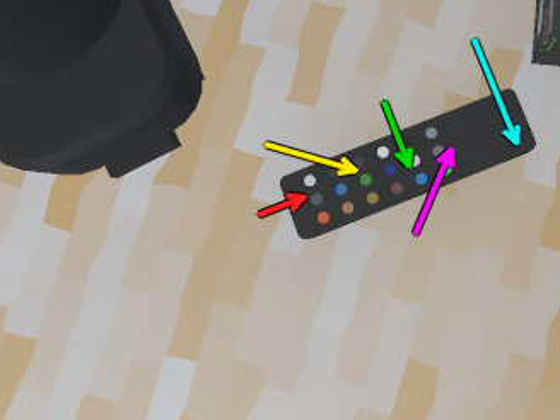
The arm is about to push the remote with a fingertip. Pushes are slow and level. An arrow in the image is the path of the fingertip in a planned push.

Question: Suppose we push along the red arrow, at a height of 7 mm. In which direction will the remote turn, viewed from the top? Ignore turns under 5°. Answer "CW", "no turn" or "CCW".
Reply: no turn
